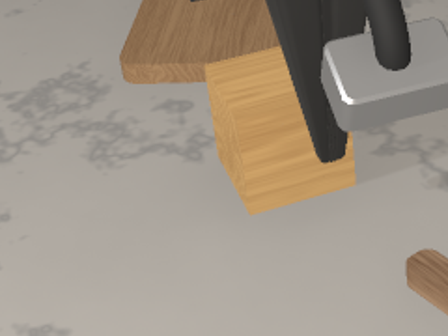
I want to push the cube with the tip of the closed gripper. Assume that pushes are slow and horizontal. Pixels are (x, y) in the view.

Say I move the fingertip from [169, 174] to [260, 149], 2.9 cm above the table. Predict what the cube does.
It slides, and turns counterclockwise by about 15° (seen from above).

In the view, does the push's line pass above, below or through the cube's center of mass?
Below it

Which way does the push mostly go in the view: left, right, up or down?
right
